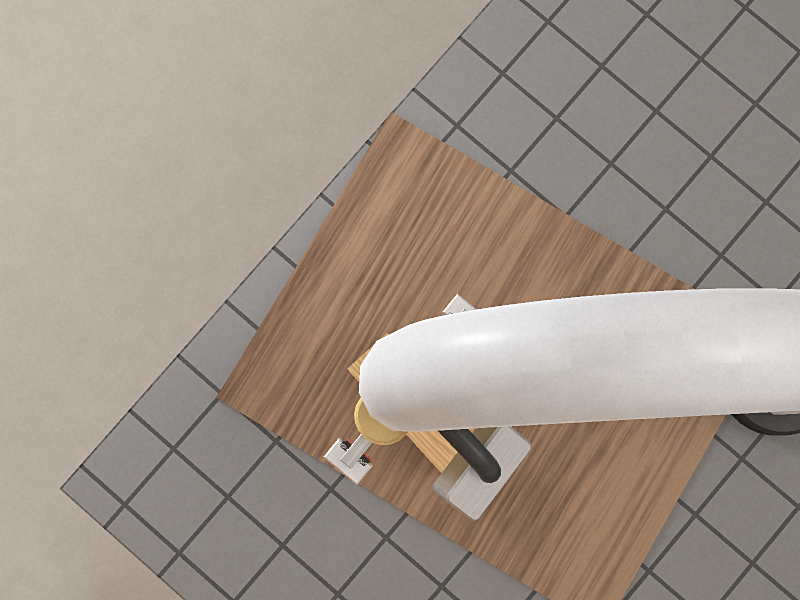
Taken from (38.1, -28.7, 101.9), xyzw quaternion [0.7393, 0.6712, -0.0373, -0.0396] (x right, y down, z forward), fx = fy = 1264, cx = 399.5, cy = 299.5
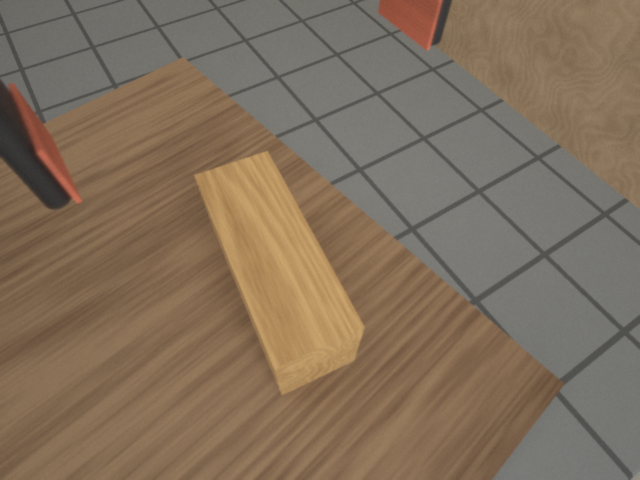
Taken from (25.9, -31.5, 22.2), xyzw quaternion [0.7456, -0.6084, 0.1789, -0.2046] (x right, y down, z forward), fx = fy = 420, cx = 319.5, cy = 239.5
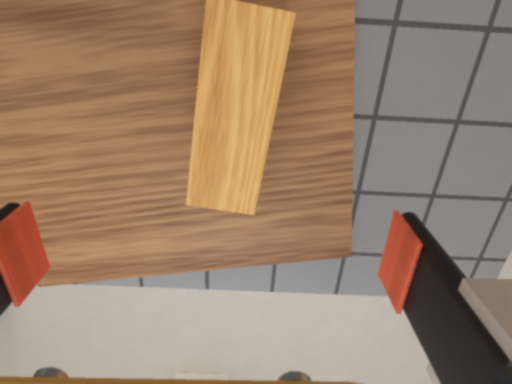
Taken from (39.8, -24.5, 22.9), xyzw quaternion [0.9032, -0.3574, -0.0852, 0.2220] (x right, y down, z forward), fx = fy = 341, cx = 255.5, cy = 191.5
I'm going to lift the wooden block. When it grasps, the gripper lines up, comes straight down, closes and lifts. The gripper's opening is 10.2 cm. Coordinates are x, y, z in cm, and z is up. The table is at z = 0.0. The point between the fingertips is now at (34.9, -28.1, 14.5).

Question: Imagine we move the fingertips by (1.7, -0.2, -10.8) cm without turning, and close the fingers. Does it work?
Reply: Yes

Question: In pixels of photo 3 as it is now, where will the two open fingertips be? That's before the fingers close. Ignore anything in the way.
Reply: (166, 109) and (347, 115)

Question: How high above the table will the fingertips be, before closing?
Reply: 3.8 cm

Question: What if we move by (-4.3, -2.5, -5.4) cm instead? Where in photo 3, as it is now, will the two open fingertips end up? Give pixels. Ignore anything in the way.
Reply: (100, 252) and (304, 257)

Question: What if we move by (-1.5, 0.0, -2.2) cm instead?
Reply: (53, 224) and (330, 230)
